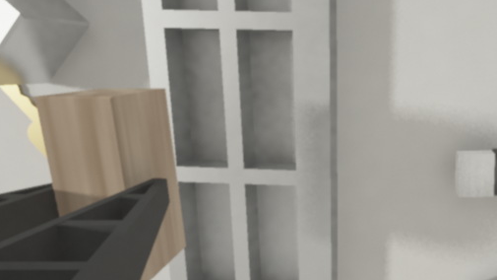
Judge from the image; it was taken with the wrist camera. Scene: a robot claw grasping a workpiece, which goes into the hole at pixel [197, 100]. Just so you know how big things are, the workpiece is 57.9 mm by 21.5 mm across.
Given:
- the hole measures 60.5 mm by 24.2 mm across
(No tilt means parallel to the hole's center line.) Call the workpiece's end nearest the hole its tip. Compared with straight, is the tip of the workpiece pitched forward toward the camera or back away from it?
The tip is pitched back away from the camera.

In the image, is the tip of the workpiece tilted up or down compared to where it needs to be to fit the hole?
up

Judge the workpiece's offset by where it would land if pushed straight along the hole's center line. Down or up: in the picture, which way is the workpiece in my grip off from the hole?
down

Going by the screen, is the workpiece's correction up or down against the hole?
The correction is up on the screen.

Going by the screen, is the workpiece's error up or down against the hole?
The error is down on the screen.

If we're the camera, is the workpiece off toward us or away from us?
away from us

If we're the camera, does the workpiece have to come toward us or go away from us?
toward us
